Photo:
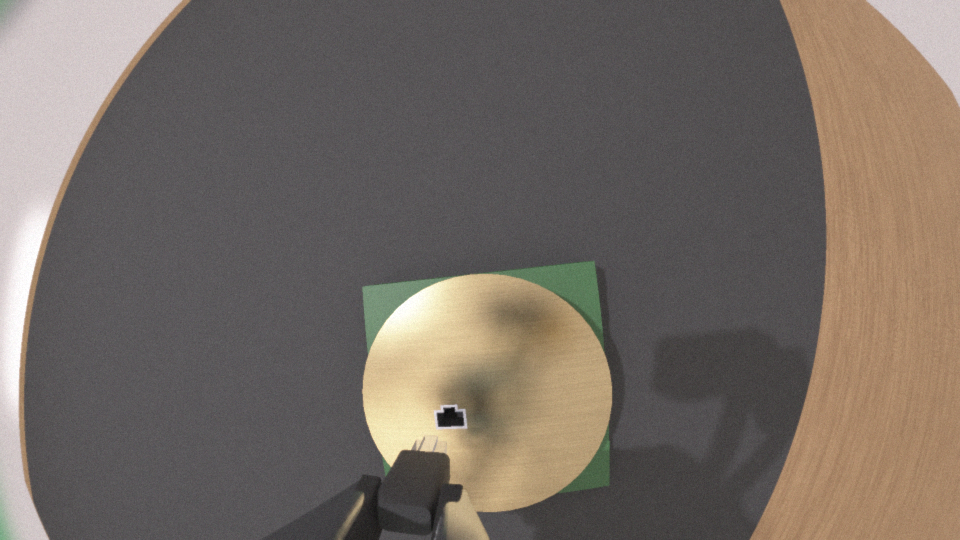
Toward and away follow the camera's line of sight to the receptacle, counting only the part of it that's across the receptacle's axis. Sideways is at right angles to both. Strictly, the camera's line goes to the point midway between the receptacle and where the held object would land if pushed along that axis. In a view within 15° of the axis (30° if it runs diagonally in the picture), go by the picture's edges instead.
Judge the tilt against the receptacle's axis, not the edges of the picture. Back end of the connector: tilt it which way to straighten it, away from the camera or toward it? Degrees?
Toward the camera, 2°

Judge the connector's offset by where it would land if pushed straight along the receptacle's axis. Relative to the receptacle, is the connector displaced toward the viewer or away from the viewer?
Away from the viewer

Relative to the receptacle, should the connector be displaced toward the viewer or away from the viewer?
Toward the viewer

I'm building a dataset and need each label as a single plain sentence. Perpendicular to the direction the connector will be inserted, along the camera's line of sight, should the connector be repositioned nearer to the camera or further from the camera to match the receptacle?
It should be repositioned nearer to the camera.

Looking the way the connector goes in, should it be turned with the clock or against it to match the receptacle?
Against it

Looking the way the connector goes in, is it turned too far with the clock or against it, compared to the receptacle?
With it

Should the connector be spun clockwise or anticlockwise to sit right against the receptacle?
anticlockwise

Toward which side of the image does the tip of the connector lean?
Left

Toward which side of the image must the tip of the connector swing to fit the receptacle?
Right

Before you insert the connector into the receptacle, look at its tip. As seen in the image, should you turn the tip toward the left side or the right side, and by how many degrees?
The right side, 5 degrees
